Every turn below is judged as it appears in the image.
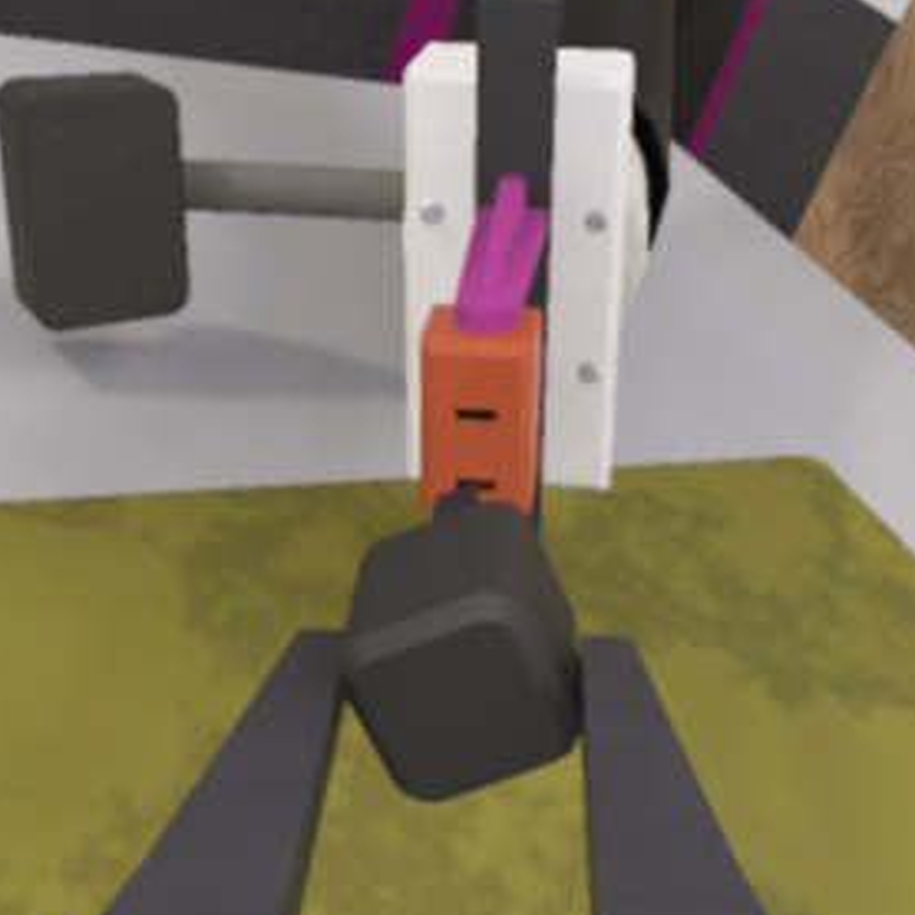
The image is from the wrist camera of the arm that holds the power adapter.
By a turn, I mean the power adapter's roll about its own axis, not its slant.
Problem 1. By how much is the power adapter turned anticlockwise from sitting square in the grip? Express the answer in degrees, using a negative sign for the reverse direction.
24

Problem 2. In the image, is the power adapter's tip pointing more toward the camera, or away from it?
Away
